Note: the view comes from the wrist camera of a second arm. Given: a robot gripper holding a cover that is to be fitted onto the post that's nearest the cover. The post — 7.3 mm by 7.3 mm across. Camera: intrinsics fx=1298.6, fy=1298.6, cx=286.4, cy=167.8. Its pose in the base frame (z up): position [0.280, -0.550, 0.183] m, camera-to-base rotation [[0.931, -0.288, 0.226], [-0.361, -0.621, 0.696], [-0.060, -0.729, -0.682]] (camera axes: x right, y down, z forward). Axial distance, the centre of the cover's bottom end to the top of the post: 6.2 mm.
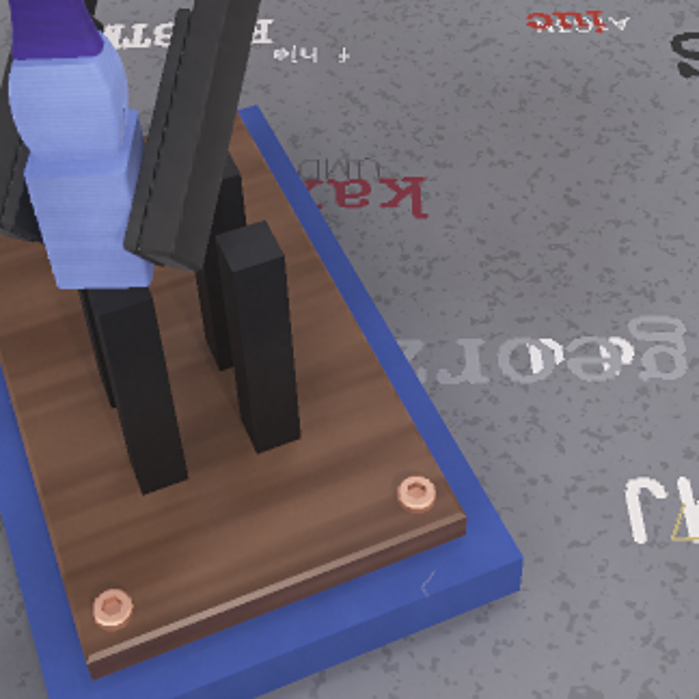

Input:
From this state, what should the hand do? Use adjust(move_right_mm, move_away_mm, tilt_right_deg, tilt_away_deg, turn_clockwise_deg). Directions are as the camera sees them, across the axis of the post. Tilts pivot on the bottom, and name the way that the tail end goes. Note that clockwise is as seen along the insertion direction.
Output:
adjust(0.0, 0.0, 1, -2, -24)
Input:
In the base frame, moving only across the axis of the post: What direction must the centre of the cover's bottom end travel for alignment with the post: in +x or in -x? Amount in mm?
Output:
0.0 mm
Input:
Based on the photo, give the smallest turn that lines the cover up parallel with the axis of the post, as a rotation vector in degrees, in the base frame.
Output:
[2, 1, 0]
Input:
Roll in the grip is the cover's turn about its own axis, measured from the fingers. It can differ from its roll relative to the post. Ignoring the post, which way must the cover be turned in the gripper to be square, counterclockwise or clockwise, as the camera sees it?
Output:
It must be turned clockwise in the gripper.
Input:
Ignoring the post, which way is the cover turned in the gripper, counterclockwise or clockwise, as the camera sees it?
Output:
It's turned counterclockwise in the gripper.
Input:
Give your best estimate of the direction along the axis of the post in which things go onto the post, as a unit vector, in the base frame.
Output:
[0.00, 0.00, -1.00]
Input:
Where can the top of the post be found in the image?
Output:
(118, 287)
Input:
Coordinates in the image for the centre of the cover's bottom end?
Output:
(110, 255)
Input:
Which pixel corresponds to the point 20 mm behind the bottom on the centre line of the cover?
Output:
(80, 135)
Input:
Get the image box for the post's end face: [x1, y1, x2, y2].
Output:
[84, 260, 153, 316]
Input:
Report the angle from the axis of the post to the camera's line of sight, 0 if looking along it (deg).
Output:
43
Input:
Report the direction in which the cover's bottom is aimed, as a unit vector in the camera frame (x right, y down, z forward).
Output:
[0.09, 0.74, 0.66]
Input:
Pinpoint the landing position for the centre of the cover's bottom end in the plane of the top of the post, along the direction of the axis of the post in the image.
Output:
(118, 287)
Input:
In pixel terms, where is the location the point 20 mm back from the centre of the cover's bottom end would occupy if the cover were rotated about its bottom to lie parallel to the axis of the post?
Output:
(84, 138)
